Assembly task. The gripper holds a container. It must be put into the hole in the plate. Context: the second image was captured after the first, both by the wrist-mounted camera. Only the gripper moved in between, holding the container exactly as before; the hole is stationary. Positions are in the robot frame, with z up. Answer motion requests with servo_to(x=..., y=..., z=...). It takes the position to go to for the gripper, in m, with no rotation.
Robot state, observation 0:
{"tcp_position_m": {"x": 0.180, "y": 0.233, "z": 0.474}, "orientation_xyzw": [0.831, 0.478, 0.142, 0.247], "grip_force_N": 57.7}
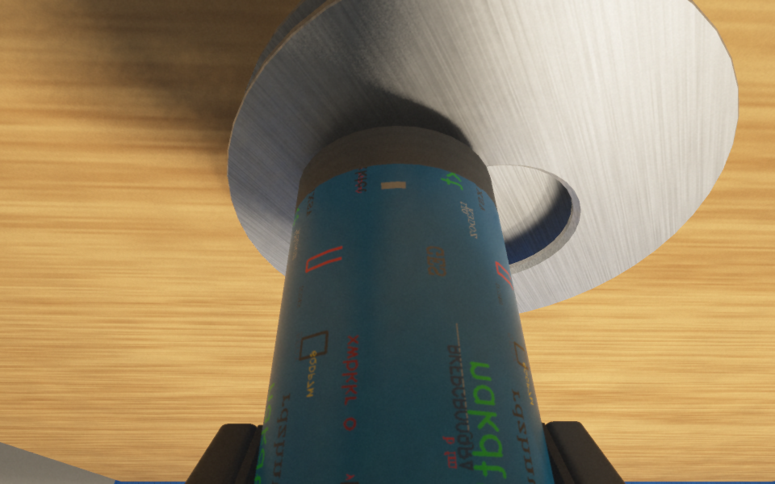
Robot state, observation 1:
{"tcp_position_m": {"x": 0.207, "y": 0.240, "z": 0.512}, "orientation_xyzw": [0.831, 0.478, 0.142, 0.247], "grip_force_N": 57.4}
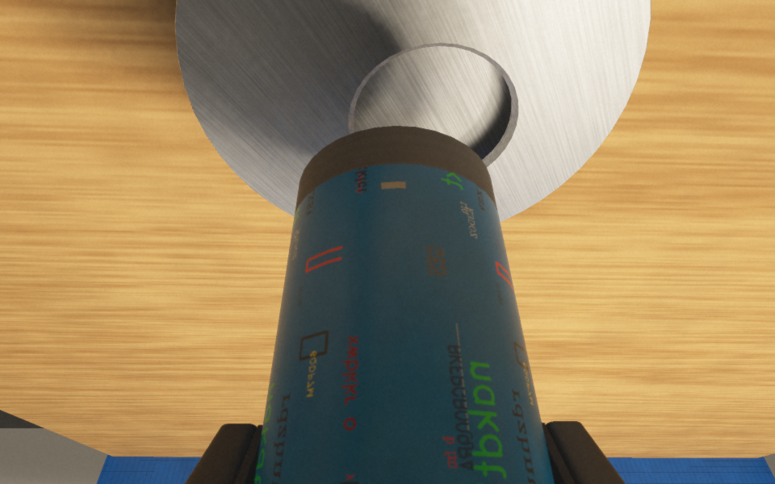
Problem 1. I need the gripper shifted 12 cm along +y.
servo_to(x=0.207, y=0.360, z=0.512)
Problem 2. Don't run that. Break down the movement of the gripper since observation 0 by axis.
{"x": 0.027, "y": 0.007, "z": 0.038}
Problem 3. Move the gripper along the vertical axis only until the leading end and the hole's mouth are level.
servo_to(x=0.207, y=0.240, z=0.470)
